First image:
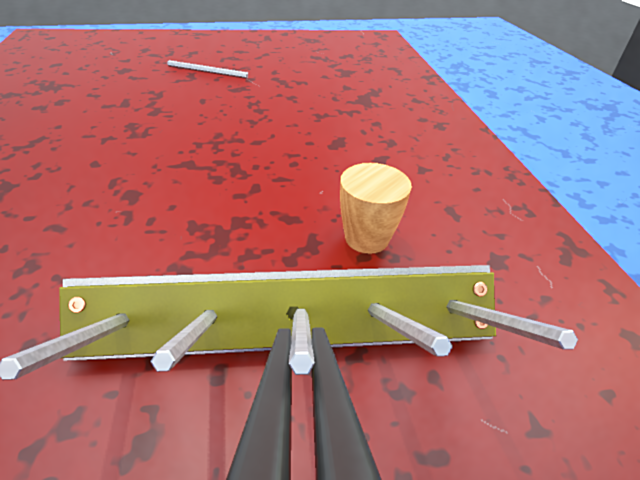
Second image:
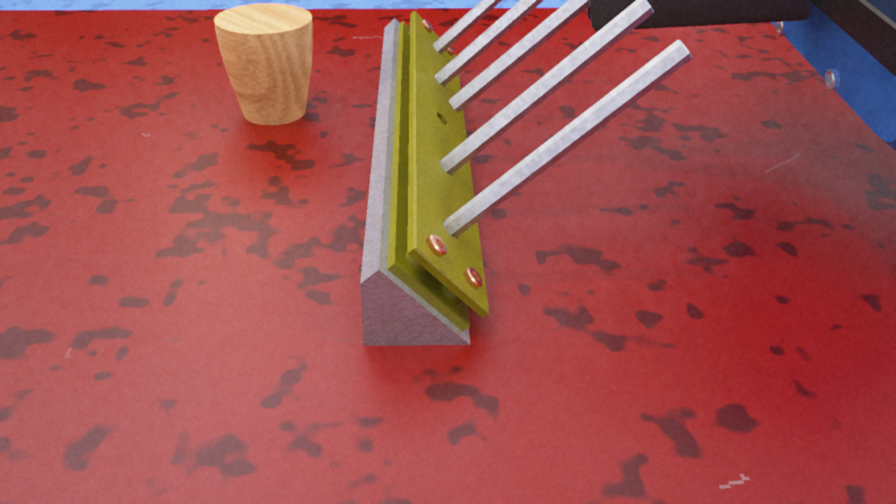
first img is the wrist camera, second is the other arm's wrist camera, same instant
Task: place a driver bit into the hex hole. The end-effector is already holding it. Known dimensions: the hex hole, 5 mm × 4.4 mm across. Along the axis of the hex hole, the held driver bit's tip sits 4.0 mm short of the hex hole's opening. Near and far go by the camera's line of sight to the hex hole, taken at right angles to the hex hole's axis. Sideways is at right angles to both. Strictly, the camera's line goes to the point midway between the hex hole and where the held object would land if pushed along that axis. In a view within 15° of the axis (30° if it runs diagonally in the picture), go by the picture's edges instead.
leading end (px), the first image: (301, 314)
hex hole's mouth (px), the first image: (293, 313)
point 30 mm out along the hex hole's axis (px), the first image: (299, 329)
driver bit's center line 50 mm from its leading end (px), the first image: (301, 349)
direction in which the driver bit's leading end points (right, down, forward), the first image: [-0.05, 0.04, 1.00]
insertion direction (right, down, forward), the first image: [-0.10, 0.03, 0.99]
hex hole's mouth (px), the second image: (442, 119)
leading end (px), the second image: (453, 106)
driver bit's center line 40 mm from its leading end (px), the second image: (576, 5)
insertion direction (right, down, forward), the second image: [-0.75, 0.56, 0.36]
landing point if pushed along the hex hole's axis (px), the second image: (442, 116)
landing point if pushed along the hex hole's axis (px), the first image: (300, 313)
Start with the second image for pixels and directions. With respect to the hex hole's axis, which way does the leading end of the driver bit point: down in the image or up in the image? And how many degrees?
up, 1°
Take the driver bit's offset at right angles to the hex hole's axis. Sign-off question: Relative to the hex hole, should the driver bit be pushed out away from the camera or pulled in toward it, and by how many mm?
In toward the camera, 1.9 mm
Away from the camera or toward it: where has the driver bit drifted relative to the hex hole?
Away from it
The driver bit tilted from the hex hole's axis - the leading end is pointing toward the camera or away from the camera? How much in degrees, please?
away, 3°
